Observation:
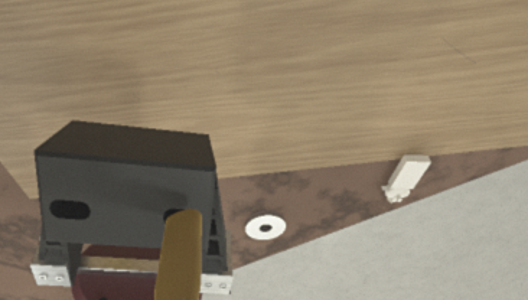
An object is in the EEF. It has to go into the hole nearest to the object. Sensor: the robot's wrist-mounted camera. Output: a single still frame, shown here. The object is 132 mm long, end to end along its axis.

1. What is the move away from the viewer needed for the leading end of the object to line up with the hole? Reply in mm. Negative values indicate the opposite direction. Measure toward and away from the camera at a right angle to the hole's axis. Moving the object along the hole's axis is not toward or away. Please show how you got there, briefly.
Leading end at (184, 214), hole at (182, 218)
Gap along the axis ≈ 6.6 mm
Pushed straight in, it lands at (184, 208)
Its miss has a component of 10.0 px toward the viewer
Scale that way ≈ 2.38 px/mm
Offset = 10.0 / 2.38 = 4.2 mm
Answer: 4.2

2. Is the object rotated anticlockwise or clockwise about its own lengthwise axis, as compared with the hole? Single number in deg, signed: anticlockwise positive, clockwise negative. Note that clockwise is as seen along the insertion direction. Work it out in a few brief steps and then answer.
Across its leading end, its midline runs from (174, 218) to (194, 211)
Matched to the hole, that would run from (173, 213) to (195, 215)
So it's rolled about 25° anticlockwise
Answer: 25

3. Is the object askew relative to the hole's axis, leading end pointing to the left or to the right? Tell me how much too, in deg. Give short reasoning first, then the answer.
Leading end at (184, 214)
30 mm back along its center line: (180, 257)
If it were straight, that would be at (184, 251)
The difference has a component of 3.8 px to the left
At about 3.21 px/mm, that's 3.8 / 3.21 = 1.2 mm
Its tail end leans asin(1.2 / 30) = 2° that way, so its leading end points to the right
Answer: right, 2°

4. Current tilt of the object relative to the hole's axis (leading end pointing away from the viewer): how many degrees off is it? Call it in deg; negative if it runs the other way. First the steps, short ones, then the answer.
If it were straight, the object would be seen about 22° from end-on
It's seen about 27° from end-on
Its tail end leans 27 - 22 = 5° away from the viewer, so its leading end points toward the viewer
Answer: -5
